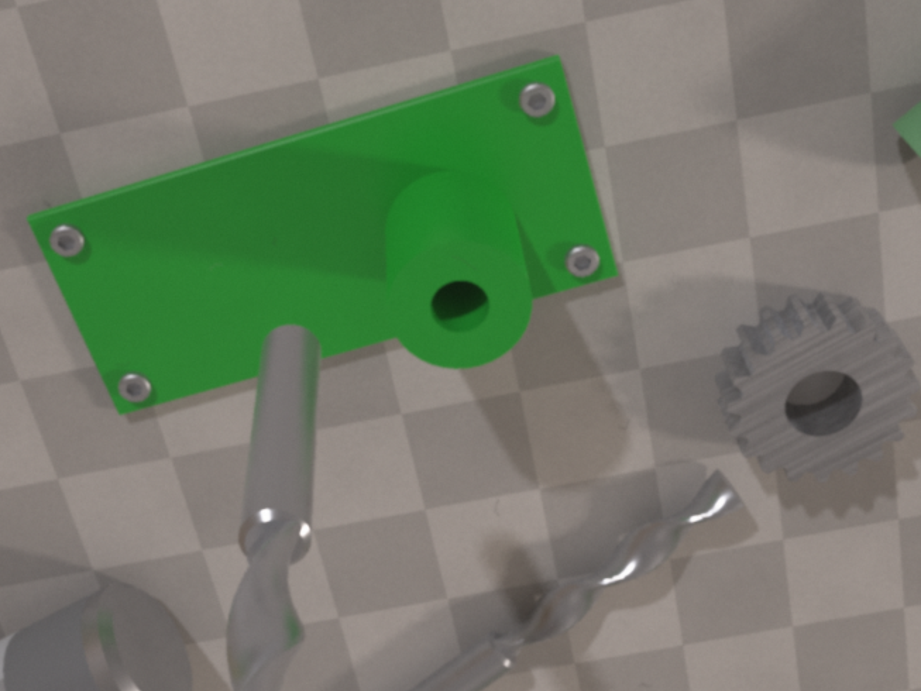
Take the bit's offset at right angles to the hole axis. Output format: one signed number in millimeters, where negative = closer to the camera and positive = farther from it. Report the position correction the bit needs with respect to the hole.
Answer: 3.4

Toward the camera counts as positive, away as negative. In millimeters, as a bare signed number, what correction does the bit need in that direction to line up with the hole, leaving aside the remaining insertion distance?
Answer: -3.4

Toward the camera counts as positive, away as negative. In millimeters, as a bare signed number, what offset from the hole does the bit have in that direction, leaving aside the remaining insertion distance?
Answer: 3.4

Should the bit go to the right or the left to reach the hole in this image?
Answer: The right

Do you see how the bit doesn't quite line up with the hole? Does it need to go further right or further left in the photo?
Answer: It needs to go further right.

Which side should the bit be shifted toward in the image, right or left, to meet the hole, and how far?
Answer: Right, 25.5 mm
